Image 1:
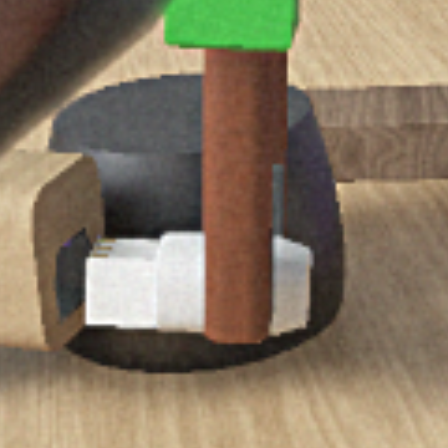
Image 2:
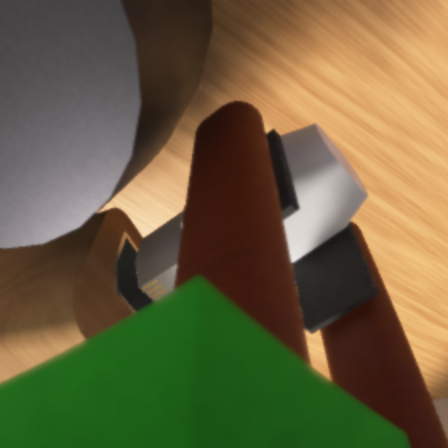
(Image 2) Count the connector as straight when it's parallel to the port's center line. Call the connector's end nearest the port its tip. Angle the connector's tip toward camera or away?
toward
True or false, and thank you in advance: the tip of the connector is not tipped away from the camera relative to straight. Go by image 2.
False
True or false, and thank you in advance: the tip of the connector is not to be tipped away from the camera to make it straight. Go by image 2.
True
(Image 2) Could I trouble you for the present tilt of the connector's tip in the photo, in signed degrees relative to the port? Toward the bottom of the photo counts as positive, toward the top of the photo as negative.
+13.7°
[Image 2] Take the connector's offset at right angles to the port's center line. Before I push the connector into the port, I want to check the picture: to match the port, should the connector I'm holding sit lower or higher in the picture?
higher
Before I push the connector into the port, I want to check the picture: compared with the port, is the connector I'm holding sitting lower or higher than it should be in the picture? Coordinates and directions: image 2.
lower
